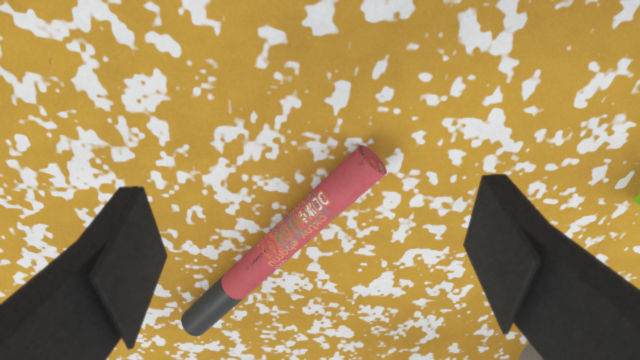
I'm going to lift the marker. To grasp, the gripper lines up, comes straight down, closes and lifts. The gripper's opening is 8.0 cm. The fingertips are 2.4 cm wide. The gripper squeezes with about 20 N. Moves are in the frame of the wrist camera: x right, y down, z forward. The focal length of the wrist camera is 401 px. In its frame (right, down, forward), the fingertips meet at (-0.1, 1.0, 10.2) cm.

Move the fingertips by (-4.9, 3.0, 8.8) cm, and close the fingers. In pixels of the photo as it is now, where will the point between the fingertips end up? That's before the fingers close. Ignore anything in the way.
(213, 263)

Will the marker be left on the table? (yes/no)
yes
